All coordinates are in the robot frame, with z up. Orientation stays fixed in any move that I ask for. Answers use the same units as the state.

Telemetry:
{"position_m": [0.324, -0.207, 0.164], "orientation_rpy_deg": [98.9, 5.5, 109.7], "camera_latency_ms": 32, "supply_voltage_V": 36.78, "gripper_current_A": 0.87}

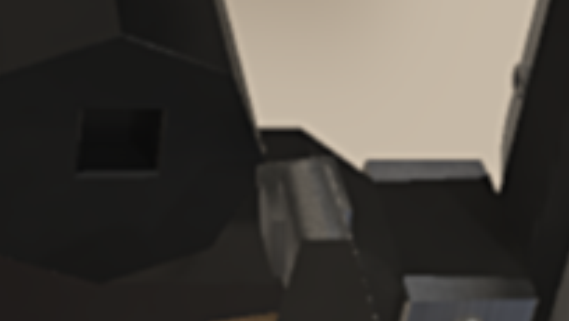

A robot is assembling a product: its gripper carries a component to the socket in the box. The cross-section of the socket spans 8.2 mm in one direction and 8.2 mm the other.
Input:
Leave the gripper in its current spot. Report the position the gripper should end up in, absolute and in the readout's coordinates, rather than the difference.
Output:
[0.324, -0.207, 0.164]
